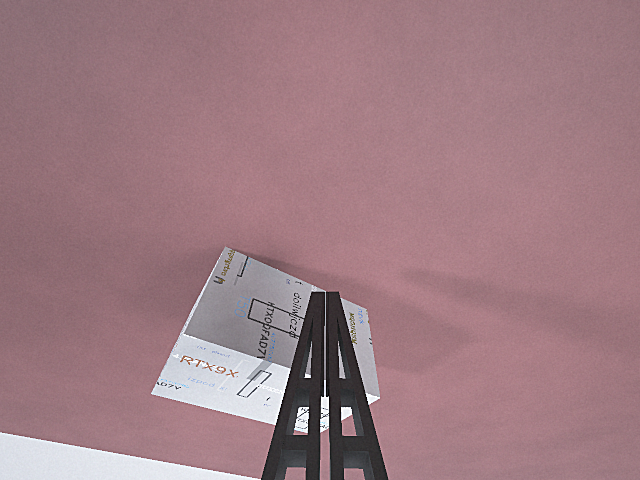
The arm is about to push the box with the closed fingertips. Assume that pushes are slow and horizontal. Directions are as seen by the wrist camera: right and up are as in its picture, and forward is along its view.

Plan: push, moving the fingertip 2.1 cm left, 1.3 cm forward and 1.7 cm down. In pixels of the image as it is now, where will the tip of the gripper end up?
[264, 337]

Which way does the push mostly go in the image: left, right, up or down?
left

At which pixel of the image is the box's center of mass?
[273, 346]

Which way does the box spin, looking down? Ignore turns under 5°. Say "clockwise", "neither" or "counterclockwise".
counterclockwise

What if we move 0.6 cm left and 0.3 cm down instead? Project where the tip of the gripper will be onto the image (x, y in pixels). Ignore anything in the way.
[304, 306]

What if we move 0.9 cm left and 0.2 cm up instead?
[294, 290]

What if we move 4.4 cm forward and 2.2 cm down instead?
[323, 324]

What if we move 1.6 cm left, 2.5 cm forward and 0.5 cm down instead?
[283, 295]

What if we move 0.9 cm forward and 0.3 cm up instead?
[324, 281]

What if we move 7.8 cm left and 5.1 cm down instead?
[65, 464]
